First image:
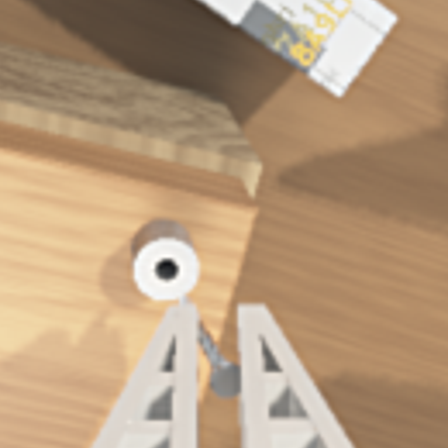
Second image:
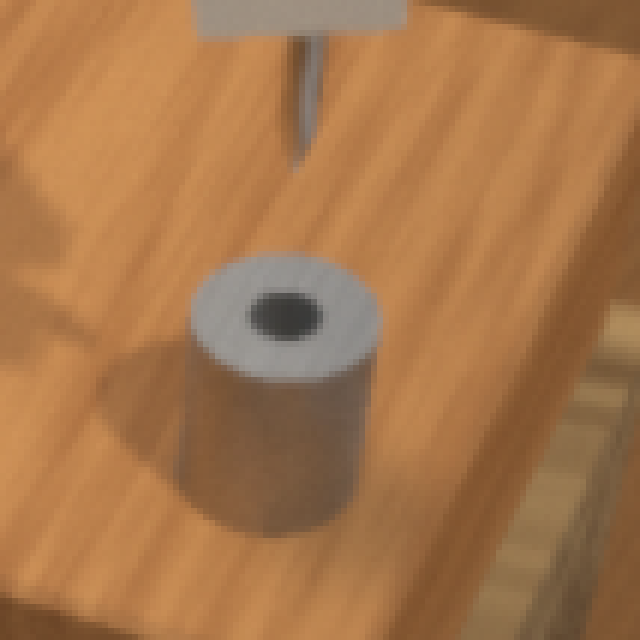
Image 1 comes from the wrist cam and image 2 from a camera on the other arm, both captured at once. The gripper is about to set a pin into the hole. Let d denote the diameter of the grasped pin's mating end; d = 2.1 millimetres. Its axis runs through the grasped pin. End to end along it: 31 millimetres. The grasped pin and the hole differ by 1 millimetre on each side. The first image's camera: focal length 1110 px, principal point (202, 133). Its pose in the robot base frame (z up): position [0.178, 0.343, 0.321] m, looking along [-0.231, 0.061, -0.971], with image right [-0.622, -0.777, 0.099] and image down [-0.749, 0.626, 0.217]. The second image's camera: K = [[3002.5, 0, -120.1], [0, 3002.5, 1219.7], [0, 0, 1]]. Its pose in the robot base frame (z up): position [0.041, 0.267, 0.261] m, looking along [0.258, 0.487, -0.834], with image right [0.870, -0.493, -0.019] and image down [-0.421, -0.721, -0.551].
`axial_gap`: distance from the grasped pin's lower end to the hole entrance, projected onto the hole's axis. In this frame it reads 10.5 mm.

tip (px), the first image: (181, 295)
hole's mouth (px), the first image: (166, 269)
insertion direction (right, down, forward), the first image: [-0.10, -0.22, 0.97]
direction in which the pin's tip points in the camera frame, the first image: [-0.21, -0.22, 0.95]
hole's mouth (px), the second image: (285, 316)
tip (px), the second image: (293, 172)
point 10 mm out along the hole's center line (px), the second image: (303, 162)
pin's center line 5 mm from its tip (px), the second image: (301, 97)
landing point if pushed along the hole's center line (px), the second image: (274, 334)
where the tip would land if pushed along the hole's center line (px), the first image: (176, 272)
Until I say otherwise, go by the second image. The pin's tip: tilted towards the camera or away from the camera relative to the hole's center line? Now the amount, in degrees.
away, 7°
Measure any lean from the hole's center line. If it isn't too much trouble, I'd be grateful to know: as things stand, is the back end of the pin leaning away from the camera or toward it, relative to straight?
Toward
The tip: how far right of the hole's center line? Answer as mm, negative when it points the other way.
-0.5
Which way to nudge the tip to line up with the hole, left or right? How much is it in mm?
right, 0.5 mm
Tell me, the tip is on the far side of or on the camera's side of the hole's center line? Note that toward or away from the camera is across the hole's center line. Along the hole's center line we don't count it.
camera's side
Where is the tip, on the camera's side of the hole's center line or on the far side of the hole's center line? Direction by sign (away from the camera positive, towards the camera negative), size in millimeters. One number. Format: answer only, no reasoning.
-1.6
